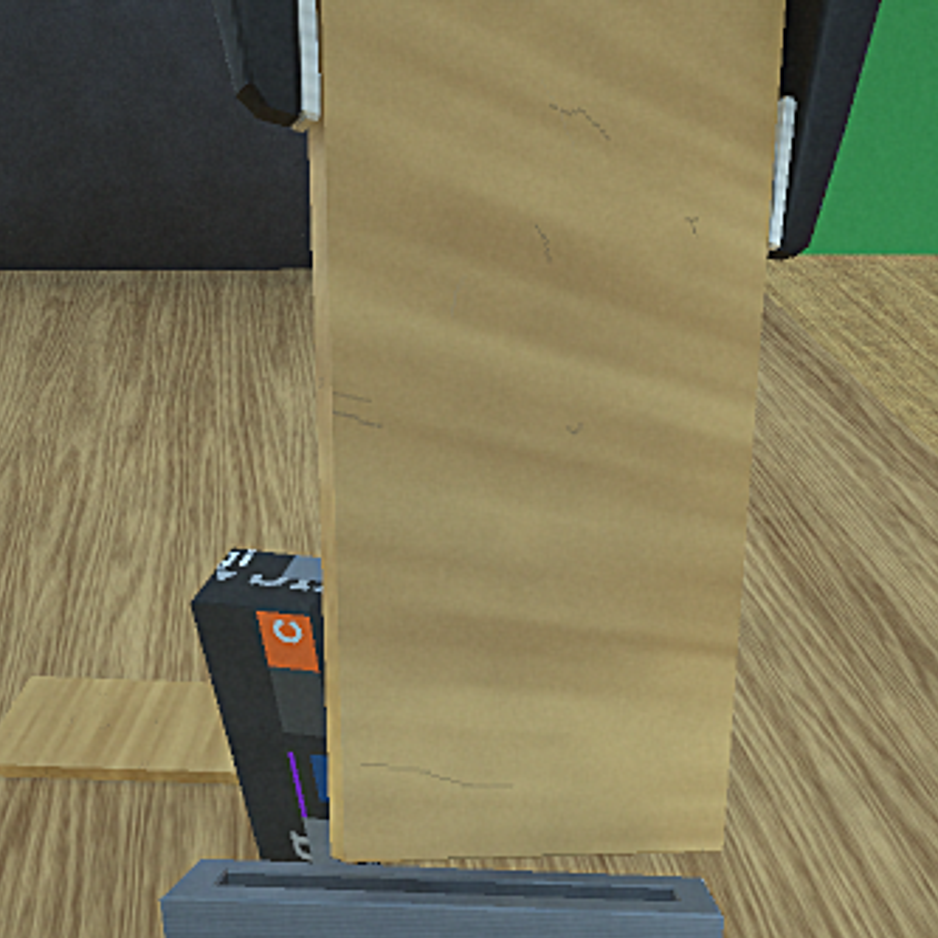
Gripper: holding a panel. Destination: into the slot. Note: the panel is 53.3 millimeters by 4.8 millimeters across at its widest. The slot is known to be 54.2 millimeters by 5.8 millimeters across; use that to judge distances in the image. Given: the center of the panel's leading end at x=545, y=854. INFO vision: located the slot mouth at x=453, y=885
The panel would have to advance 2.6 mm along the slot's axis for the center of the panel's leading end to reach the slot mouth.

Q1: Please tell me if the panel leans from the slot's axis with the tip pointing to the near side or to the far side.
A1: near side
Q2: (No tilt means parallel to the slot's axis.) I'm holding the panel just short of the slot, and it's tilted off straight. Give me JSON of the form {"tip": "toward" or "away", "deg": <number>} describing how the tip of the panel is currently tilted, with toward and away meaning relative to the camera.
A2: {"tip": "toward", "deg": 9}
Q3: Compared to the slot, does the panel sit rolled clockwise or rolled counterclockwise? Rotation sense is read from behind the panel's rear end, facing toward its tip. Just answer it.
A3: counterclockwise
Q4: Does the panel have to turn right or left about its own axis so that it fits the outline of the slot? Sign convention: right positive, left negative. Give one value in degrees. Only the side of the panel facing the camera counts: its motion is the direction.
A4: -28
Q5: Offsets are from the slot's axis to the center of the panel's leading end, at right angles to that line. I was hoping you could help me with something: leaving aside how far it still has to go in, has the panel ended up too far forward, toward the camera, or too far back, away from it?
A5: back
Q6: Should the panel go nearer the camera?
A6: Yes
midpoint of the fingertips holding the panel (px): x=563, y=196
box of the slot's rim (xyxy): [214, 870, 679, 901]
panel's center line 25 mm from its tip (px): x=551, y=643
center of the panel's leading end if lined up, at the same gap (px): x=453, y=864
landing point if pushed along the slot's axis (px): x=544, y=874
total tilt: 9°
